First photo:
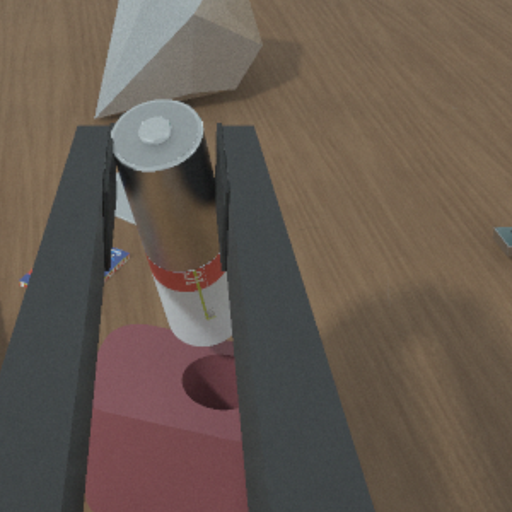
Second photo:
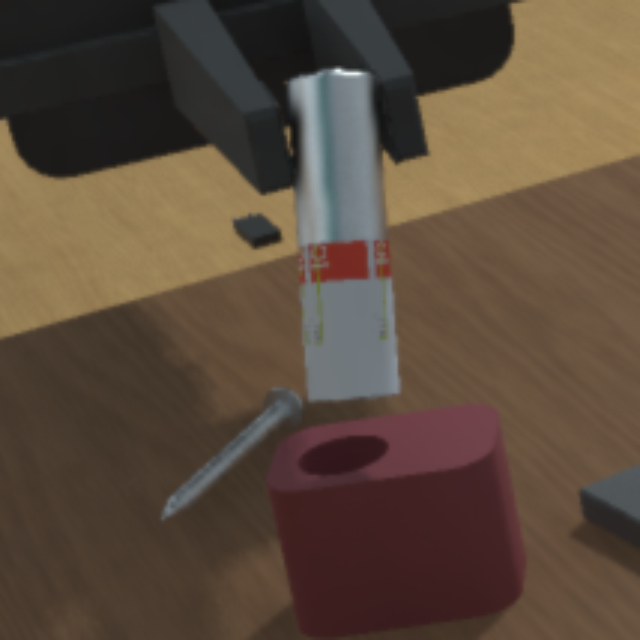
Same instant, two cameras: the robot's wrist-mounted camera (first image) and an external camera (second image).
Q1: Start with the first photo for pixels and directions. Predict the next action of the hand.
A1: Tilt the held battery's upper end 8.8° right and 21.9° farther from the camera, pivoting on its tip. Move the held battery 4 mm right and 7 mm closer to the camera. Then guide it straight in.
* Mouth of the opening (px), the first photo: (221, 381)
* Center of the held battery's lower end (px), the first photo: (205, 312)
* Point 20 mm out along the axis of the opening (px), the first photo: (223, 311)
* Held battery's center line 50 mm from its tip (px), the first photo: (169, 181)
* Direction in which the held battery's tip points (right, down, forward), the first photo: [0.18, 0.72, 0.67]
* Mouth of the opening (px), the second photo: (343, 455)
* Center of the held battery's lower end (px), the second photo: (354, 399)
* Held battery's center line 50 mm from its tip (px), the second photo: (336, 152)
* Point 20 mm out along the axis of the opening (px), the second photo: (324, 365)
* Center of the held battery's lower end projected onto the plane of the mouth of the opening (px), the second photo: (367, 463)
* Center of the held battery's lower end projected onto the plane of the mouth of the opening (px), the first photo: (204, 360)
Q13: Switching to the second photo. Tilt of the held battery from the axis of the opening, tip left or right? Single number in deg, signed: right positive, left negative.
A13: -8.0
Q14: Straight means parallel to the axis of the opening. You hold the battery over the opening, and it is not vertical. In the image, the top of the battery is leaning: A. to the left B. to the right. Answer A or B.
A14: B
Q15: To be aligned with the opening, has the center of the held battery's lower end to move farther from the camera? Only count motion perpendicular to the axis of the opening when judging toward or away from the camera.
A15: Yes
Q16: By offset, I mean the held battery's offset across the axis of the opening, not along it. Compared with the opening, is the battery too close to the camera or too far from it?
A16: Too close
